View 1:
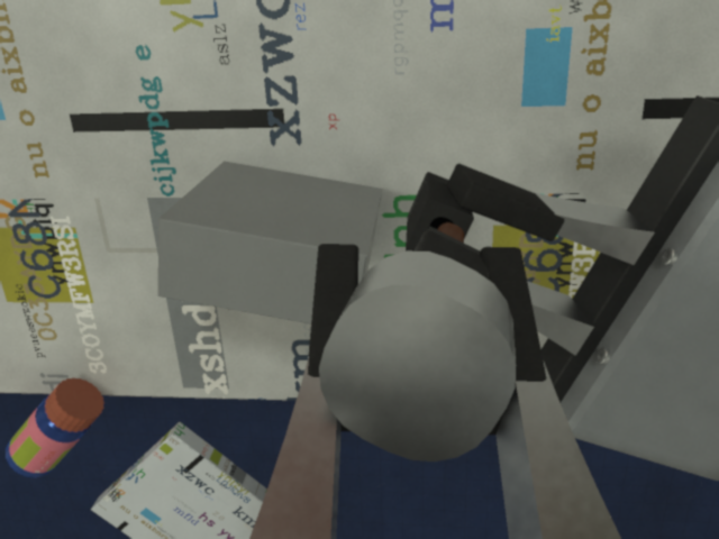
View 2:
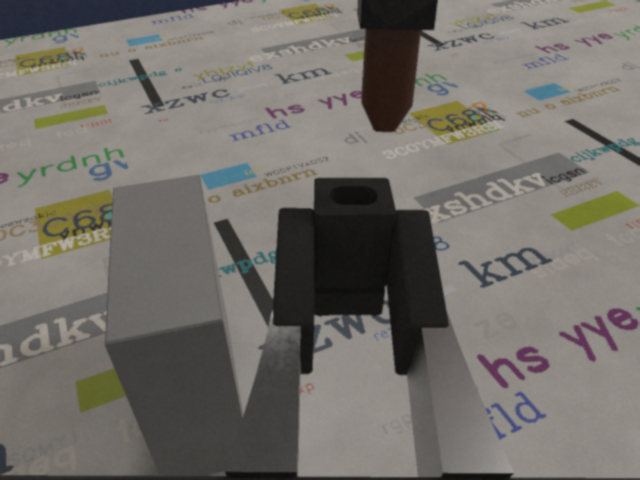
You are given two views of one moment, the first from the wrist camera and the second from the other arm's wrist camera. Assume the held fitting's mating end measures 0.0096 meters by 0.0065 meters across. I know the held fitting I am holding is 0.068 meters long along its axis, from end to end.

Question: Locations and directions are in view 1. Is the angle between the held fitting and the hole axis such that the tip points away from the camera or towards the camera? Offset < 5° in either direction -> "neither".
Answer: neither

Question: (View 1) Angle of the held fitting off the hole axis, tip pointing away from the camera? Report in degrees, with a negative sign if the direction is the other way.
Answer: 3

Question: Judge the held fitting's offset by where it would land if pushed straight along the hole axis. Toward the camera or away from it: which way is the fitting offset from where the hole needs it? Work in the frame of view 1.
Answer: Toward

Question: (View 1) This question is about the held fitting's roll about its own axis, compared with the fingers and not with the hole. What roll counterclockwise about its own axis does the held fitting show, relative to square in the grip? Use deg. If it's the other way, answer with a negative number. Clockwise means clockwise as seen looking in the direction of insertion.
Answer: -23

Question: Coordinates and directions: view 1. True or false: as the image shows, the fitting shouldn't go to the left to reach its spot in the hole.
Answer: False

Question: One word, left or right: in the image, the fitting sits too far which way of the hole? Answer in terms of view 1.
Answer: right

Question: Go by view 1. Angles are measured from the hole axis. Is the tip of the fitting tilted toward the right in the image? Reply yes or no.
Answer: yes
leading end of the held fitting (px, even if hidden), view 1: x=447, y=236
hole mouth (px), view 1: x=439, y=234
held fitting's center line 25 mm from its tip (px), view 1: x=439, y=272
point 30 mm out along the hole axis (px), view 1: x=443, y=279
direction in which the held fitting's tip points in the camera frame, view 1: [0.20, -0.33, 0.92]
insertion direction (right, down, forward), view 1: [0.09, -0.38, 0.92]
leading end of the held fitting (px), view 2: x=384, y=129
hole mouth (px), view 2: x=353, y=195
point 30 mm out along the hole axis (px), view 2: x=364, y=54
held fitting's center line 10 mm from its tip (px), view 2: x=388, y=77
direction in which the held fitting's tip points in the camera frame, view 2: [-0.02, 0.84, 0.55]
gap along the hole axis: 15 mm
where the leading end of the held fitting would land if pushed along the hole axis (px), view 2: x=377, y=194
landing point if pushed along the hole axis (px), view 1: x=445, y=217

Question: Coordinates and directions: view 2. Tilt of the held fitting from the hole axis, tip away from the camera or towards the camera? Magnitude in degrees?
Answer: 7° towards

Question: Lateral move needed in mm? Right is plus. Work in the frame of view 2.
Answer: -5 mm

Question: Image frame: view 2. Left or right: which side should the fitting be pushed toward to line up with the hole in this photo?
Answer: left
